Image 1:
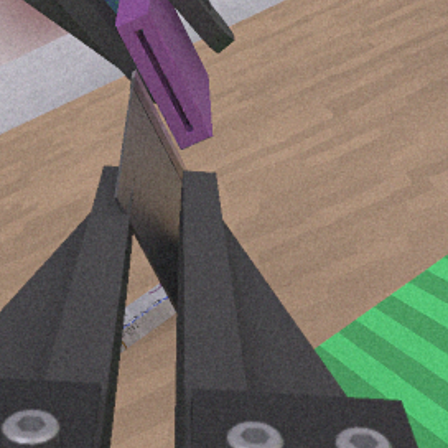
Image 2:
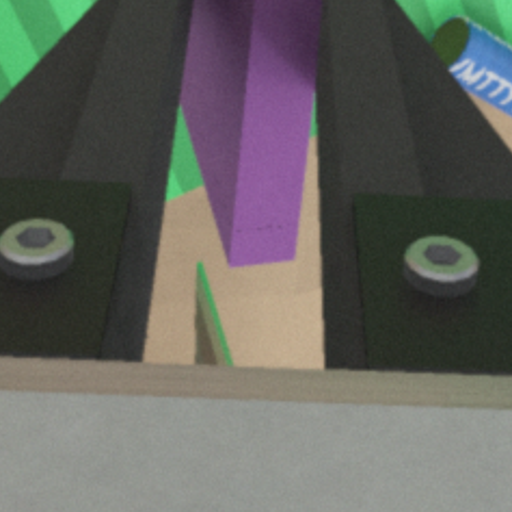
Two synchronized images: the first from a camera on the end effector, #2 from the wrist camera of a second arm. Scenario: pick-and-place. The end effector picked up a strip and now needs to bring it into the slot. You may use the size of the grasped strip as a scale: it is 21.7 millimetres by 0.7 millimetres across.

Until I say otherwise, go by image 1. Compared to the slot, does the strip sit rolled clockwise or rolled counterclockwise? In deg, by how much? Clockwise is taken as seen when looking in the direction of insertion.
0 degrees

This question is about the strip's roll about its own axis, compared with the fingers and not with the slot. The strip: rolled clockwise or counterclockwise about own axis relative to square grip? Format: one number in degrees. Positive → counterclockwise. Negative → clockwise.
29

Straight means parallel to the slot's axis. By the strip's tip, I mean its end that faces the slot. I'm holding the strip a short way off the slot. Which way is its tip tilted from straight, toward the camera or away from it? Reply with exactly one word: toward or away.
away

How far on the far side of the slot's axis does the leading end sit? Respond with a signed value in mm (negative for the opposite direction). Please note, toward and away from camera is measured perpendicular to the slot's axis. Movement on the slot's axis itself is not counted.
0
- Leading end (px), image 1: [162, 126]
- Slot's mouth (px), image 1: [165, 83]
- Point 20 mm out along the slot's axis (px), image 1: [163, 124]
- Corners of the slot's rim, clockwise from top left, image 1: [135, 33], [141, 30], [193, 131], [187, 133]
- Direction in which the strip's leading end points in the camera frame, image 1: [-0.01, -0.33, 0.95]
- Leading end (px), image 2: [217, 322]
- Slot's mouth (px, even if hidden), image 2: [232, 178]
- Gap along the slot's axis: 21 mm
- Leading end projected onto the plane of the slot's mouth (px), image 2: [231, 178]
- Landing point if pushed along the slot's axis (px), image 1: [164, 83]

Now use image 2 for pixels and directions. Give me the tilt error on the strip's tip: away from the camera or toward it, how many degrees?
Away from the camera, 3°

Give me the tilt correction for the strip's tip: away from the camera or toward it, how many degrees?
Toward the camera, 3°
